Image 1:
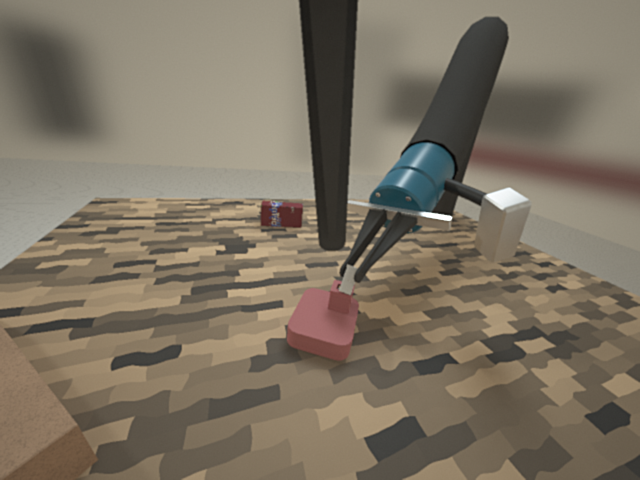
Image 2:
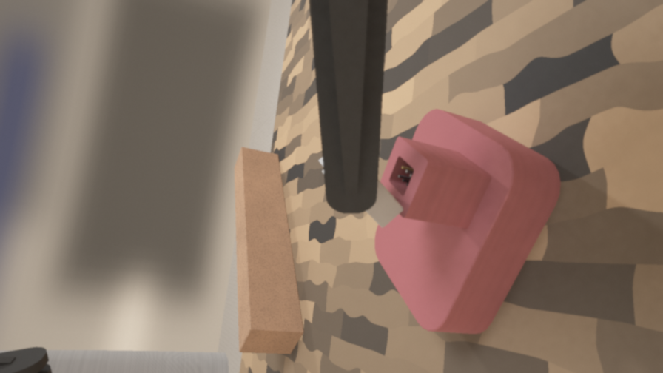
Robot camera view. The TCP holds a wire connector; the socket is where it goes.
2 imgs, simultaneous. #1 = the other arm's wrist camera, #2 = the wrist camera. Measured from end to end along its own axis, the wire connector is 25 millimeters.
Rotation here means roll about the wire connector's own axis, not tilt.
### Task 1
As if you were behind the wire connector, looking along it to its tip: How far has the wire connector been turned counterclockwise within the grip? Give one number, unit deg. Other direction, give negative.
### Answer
27.4
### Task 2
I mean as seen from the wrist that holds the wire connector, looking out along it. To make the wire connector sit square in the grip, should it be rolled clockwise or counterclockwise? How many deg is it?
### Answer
27.4° clockwise
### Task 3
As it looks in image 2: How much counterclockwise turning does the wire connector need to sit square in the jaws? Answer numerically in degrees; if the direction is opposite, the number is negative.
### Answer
-27.4
